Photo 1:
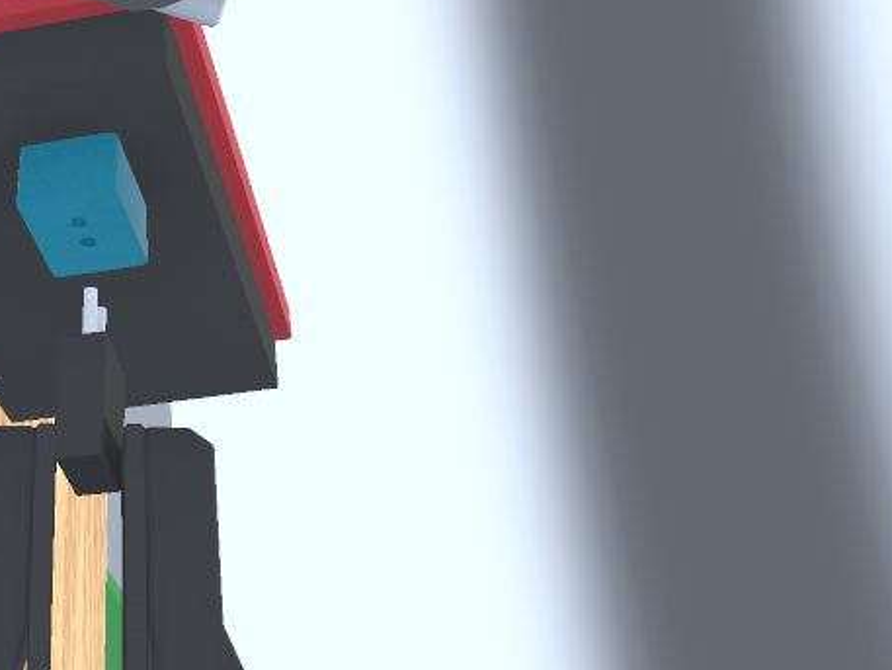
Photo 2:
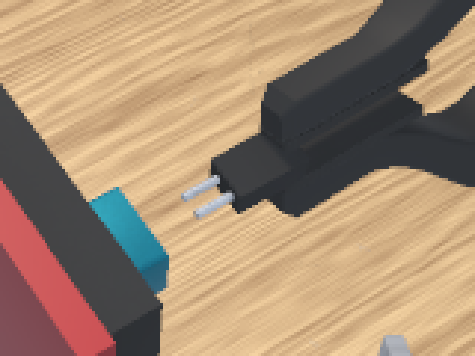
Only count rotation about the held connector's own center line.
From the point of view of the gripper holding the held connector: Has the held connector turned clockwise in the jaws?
No
